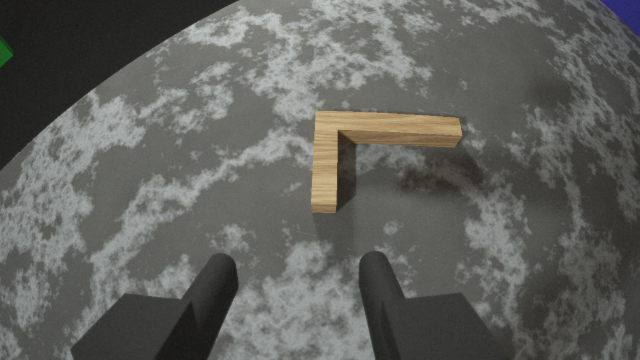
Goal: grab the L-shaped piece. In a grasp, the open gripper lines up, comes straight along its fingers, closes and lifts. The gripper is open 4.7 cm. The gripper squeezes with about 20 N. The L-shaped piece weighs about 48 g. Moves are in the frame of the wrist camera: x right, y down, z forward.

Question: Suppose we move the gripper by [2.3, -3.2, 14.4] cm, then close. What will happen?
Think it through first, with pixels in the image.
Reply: Open fingertips: [308, 185] and [365, 184]
Their height above the table: 0.8 cm
Way in: clear.
The fingers overlap it by 2.3 cm from their tips.
Width at the pads: 1.9 cm
Once gripped, the pads press on it head-on.
Weight: about 48 g
Center of mass: [368, 142]
The pads can hold that.
Answer: It's held firmly, and lifts cleanly.
